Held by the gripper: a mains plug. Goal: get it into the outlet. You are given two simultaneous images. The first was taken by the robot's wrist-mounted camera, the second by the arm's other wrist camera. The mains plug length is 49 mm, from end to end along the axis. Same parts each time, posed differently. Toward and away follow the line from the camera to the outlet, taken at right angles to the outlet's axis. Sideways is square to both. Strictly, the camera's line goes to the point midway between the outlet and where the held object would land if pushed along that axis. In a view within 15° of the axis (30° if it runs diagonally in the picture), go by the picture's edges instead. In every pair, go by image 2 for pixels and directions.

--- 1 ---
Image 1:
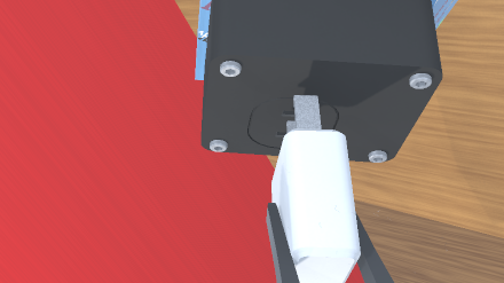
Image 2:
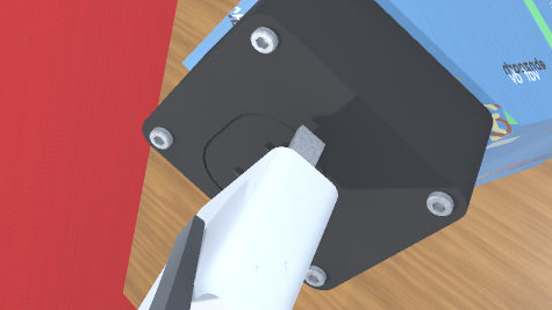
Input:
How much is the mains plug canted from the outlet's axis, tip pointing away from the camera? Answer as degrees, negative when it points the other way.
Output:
3.3
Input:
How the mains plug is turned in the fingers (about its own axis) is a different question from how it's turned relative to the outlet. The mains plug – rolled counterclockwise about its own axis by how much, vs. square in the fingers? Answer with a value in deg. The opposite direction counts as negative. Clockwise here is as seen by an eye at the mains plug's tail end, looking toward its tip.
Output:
0.2
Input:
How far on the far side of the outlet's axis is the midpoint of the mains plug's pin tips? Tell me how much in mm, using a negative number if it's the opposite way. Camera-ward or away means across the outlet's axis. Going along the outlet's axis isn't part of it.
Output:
-13
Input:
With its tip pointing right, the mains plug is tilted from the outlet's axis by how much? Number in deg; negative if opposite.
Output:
-3.0
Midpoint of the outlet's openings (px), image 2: (262, 167)

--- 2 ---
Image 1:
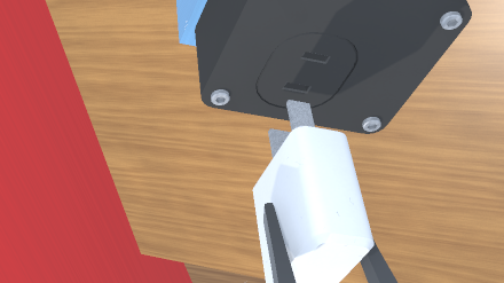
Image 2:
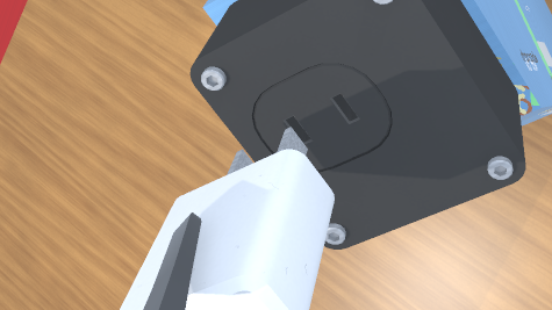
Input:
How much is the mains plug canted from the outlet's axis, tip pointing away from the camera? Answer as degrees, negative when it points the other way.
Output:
0.0
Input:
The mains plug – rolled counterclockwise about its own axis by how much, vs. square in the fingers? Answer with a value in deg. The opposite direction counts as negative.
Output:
-16.2
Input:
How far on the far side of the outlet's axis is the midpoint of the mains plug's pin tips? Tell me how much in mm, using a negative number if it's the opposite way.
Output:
4
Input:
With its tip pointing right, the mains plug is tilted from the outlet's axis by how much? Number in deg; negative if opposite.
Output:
0.0
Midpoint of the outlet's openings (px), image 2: (321, 119)

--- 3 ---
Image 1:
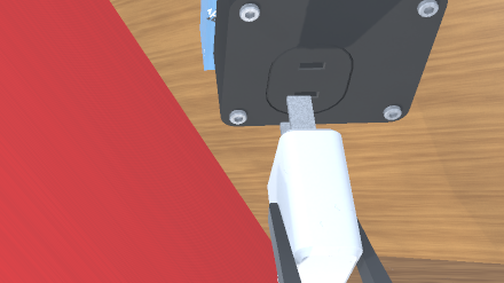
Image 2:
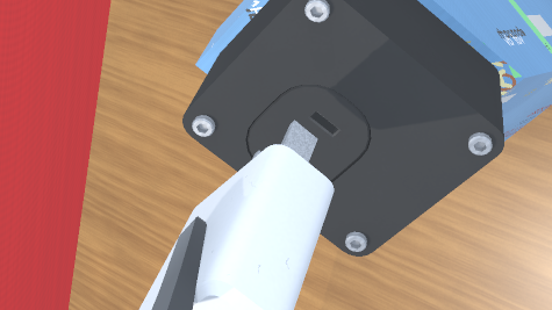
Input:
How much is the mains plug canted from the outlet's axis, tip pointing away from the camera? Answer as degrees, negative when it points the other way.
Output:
-5.4
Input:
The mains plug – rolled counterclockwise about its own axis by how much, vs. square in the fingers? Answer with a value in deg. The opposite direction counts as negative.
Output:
0.1
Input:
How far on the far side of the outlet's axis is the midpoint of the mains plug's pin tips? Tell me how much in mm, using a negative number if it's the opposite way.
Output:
-12
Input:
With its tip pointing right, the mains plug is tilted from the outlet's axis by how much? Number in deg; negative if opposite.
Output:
3.6
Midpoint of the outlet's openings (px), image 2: (307, 139)

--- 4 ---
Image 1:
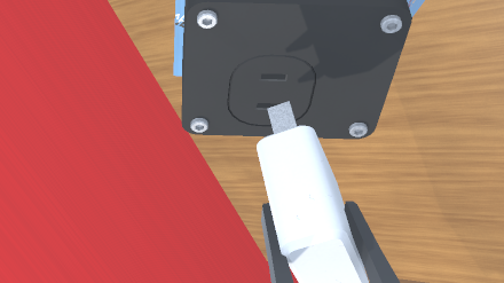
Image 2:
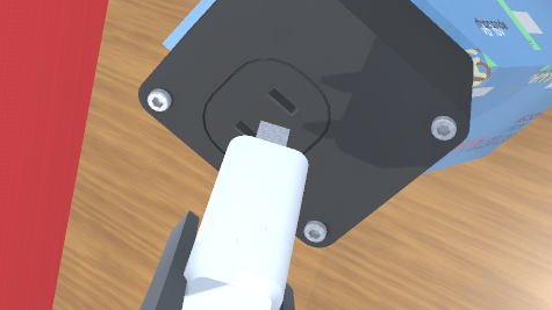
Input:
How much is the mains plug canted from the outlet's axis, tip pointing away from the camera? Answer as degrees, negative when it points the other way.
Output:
-0.4
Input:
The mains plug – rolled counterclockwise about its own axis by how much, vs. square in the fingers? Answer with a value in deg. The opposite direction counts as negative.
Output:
23.5
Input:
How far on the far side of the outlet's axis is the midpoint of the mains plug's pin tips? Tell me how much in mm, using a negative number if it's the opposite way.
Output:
-3
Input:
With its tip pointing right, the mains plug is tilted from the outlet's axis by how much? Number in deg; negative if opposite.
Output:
-6.9
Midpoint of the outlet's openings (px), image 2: (265, 117)
